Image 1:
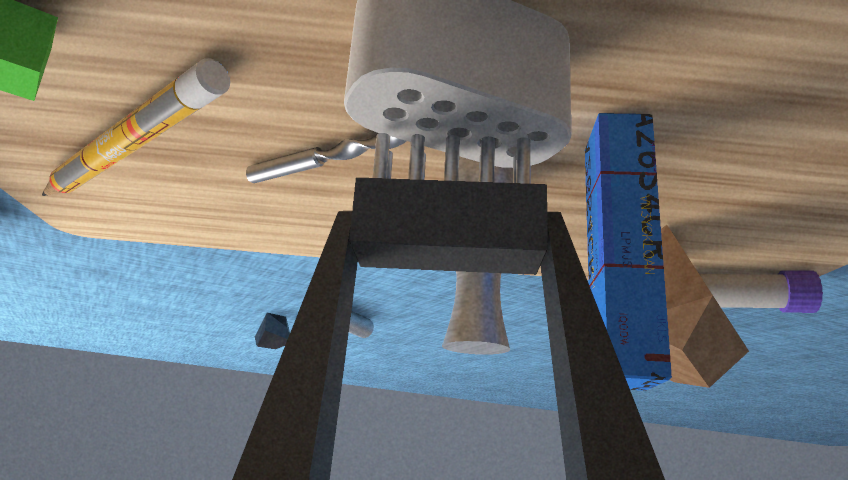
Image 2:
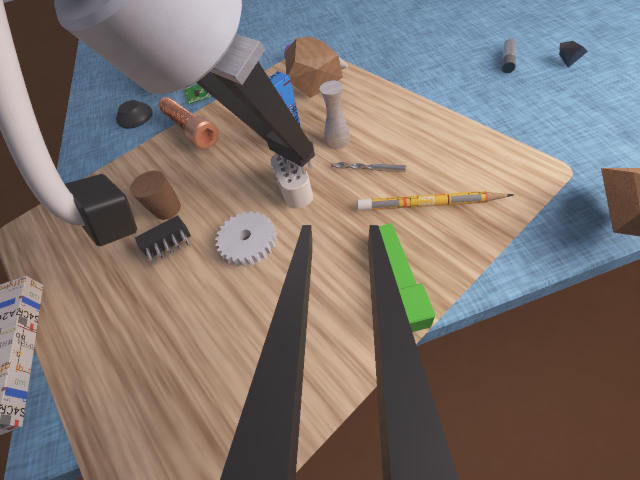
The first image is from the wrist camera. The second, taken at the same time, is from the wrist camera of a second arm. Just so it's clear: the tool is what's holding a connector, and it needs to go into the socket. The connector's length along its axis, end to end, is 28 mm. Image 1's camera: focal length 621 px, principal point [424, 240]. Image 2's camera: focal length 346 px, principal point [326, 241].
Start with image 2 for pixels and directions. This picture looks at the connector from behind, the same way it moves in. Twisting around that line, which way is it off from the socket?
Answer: Counterclockwise.
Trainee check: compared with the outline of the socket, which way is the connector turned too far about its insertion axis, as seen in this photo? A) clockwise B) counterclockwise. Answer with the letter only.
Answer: B
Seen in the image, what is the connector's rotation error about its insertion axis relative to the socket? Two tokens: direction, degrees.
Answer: anticlockwise 28
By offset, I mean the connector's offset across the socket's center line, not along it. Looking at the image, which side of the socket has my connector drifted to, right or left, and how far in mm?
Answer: Right, 8 mm
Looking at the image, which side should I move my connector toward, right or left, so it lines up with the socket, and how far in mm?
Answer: Left, 8 mm
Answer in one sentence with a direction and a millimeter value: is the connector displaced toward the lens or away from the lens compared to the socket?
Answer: It is displaced 1 mm away from the lens.
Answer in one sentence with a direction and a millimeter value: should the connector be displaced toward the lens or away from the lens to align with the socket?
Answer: It should be displaced 1 mm toward the lens.
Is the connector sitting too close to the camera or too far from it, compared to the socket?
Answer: Too far
